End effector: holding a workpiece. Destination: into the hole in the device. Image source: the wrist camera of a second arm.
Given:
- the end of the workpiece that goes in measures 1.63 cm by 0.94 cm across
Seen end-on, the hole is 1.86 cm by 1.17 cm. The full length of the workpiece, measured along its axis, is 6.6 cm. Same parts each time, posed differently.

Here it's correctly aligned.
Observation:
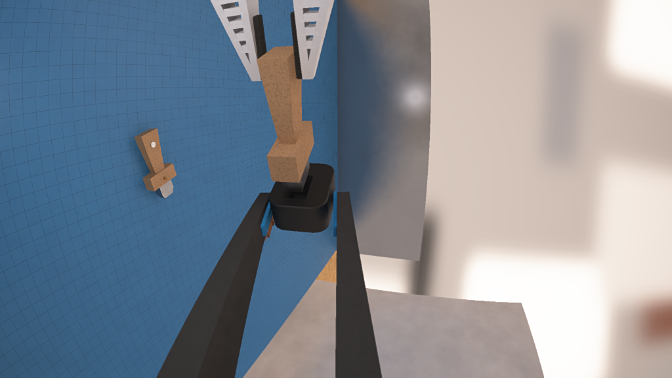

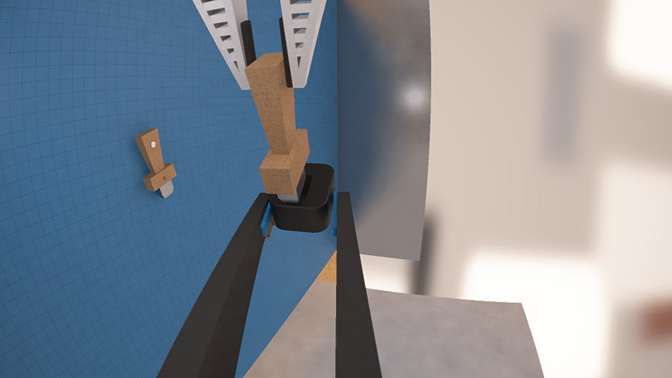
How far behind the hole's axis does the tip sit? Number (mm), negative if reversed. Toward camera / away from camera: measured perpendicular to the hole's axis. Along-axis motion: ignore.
-7
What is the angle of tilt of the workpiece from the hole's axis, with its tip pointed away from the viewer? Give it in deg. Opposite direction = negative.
0
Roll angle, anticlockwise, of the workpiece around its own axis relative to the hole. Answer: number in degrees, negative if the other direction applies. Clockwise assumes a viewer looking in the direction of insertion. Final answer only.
0
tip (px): (294, 195)
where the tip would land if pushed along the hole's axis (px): (294, 195)

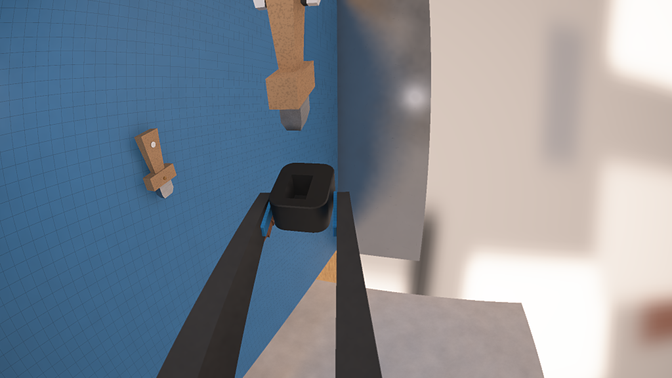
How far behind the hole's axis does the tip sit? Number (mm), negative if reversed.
8
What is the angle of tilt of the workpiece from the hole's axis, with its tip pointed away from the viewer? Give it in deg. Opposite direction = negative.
-3
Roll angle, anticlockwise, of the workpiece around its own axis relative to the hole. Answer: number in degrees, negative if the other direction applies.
0
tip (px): (296, 125)
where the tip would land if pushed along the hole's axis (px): (303, 175)

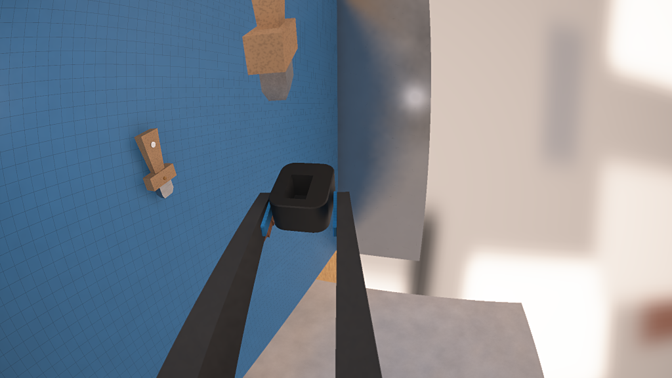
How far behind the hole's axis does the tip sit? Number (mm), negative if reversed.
-7
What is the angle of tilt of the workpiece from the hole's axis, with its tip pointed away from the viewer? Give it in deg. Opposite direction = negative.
1
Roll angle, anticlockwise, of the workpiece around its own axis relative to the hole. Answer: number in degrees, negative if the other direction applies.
7
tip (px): (280, 94)
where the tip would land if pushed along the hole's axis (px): (295, 196)

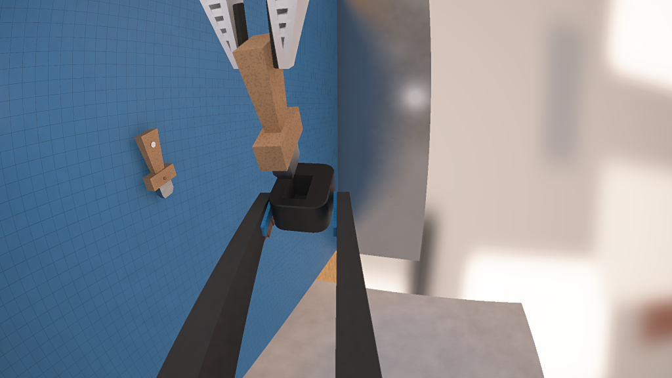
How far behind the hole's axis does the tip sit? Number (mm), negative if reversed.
4
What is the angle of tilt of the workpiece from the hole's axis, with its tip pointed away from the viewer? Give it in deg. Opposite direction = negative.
4
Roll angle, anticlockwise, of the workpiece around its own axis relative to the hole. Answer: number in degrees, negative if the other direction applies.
0
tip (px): (289, 171)
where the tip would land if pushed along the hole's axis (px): (290, 182)

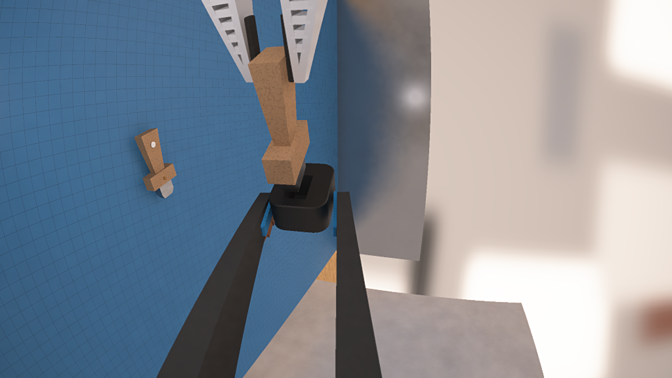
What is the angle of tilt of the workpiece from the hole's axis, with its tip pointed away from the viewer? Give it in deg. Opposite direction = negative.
3
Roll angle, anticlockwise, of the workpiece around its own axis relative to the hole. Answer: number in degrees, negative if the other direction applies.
0
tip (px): (294, 184)
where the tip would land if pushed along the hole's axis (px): (294, 186)

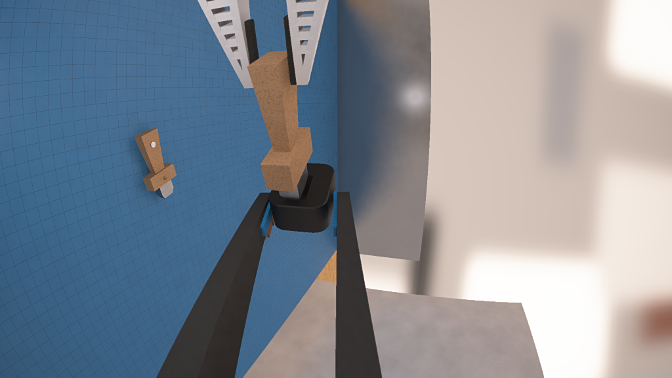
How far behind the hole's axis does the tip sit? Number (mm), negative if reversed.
-5
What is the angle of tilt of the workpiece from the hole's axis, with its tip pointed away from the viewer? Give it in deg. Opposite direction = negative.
-1
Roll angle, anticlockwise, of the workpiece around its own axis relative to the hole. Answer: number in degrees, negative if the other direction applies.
-2
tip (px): (295, 192)
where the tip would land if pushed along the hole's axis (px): (295, 193)

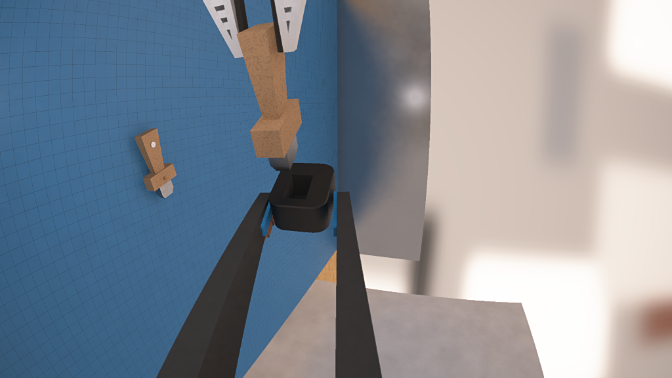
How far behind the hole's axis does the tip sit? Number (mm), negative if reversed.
4
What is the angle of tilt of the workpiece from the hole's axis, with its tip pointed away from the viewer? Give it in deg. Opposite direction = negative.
-1
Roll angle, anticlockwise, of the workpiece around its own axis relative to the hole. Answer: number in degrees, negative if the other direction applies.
0
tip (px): (286, 164)
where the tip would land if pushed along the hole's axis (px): (289, 182)
